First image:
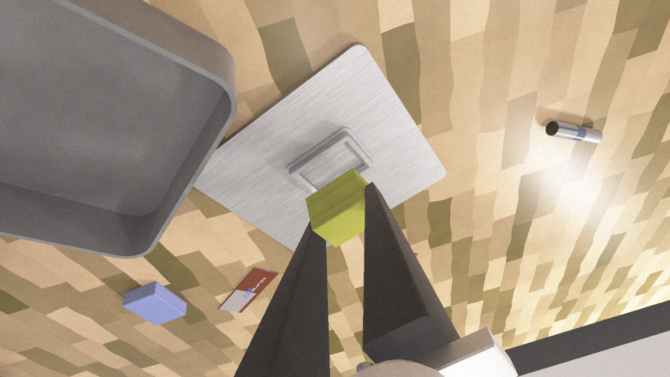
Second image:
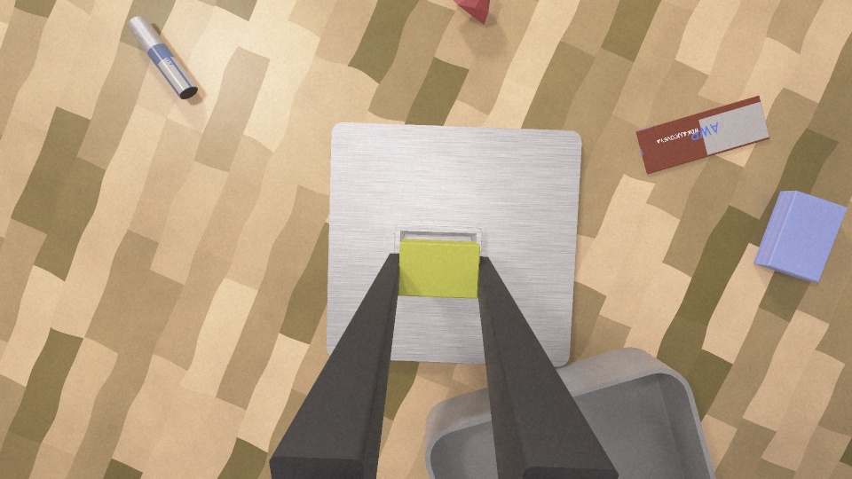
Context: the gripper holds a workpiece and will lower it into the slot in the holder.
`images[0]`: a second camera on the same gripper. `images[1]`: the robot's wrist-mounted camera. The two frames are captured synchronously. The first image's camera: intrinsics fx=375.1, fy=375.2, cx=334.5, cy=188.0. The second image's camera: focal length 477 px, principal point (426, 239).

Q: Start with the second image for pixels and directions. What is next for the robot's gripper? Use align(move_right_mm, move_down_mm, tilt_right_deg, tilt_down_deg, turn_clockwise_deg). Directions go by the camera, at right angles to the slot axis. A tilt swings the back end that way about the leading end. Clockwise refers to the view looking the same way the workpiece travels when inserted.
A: align(0.0, -0.1, 0, 0, 0)
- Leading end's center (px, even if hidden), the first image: (339, 192)
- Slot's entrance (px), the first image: (332, 171)
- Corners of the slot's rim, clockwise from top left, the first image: (299, 175), (345, 144), (365, 167), (321, 195)
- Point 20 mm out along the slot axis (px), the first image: (339, 193)
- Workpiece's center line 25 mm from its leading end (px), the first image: (349, 224)
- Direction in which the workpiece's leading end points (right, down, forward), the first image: [-0.21, -0.68, 0.70]
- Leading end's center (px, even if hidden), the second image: (438, 263)
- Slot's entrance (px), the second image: (437, 259)
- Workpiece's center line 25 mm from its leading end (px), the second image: (438, 270)
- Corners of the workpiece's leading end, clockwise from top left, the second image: (404, 239), (473, 242), (471, 288), (402, 285)
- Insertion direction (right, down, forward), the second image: [0.01, -0.06, 1.00]
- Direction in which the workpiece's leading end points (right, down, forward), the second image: [0.01, -0.06, 1.00]
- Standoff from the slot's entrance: 19.6 mm
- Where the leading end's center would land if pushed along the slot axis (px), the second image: (437, 259)
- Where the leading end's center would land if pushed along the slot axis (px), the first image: (332, 171)
